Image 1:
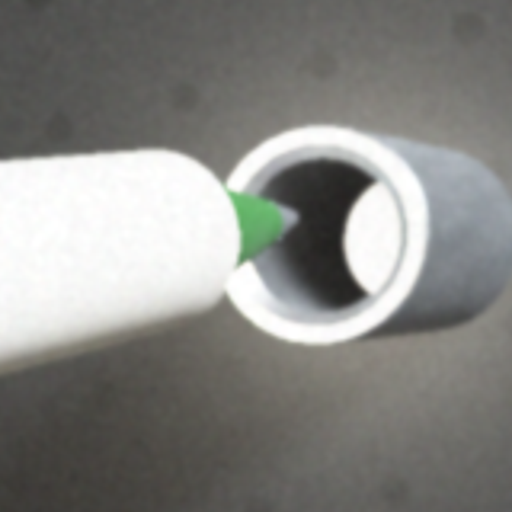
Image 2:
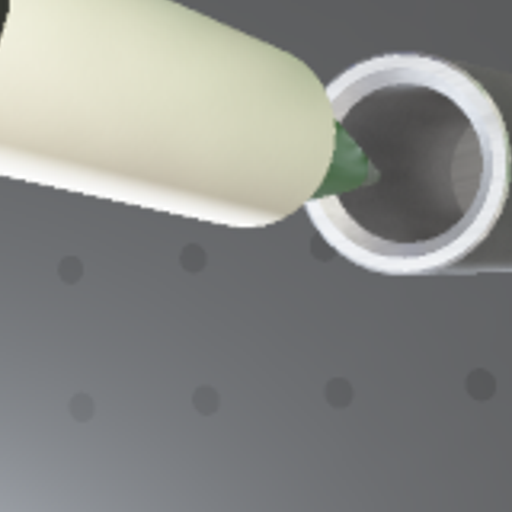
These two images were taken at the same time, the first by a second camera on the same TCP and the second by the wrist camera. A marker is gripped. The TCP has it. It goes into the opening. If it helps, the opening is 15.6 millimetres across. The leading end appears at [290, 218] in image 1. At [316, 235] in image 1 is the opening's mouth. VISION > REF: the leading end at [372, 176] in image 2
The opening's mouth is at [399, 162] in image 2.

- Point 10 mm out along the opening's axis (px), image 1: [285, 234]
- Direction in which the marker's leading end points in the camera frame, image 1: [0.53, -0.14, 0.84]
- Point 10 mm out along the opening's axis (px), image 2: [363, 158]
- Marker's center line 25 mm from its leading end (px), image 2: [281, 146]
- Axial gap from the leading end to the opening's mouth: 7.8 mm
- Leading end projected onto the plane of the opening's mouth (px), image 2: [400, 178]
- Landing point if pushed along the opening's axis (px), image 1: [314, 219]
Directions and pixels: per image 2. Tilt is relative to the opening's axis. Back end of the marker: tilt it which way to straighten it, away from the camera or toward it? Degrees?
Away from the camera, 2°
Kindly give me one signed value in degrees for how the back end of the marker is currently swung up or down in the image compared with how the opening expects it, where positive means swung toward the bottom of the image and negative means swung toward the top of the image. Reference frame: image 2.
-4°
